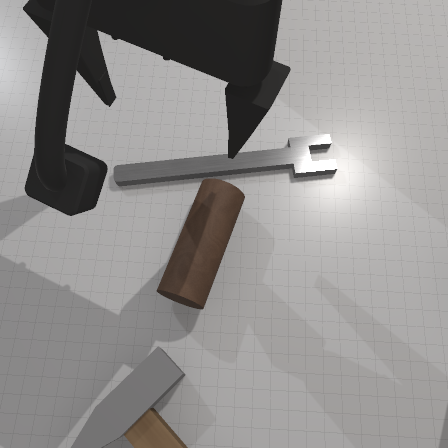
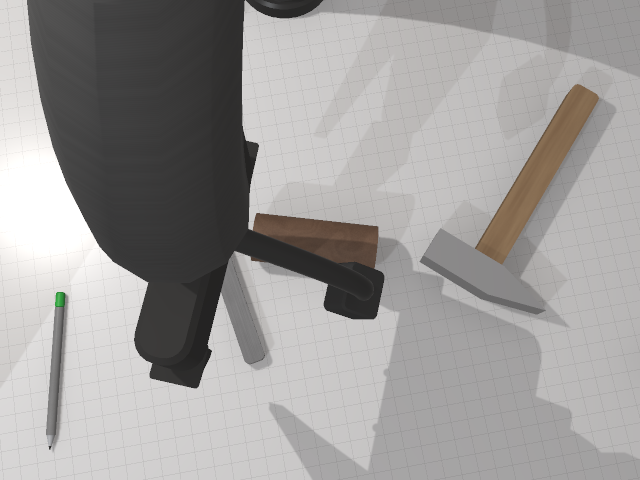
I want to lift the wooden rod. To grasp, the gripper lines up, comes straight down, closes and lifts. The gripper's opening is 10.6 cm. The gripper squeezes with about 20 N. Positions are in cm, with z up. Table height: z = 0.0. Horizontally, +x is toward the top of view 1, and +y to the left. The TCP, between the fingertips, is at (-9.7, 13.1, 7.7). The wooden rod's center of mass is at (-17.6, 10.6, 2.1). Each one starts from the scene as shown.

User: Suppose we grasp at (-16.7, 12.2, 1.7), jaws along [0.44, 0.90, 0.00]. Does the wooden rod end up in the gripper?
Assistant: Yes

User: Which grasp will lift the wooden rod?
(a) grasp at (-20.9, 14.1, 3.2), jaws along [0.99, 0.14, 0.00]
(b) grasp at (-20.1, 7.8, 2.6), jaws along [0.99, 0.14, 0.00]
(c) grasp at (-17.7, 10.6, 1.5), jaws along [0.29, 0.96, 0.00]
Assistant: (c)

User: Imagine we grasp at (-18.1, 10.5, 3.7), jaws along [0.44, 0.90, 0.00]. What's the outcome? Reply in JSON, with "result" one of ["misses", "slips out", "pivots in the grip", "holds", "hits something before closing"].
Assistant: {"result": "slips out"}

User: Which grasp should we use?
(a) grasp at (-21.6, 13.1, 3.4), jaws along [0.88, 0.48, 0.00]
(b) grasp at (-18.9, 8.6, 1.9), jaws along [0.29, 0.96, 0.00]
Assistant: (b)

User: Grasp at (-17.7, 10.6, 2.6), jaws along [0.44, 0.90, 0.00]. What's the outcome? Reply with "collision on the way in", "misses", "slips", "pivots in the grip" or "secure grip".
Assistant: secure grip

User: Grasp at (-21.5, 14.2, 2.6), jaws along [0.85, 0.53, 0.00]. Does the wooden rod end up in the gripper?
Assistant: No

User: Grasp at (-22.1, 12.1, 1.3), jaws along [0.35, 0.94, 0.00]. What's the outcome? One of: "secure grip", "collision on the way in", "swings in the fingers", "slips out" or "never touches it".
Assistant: secure grip

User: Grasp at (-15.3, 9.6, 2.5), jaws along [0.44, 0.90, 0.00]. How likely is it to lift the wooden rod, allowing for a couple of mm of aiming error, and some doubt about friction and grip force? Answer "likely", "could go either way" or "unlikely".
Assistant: could go either way

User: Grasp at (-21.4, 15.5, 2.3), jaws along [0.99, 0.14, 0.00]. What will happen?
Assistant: A finger hits the hammer on the way in.
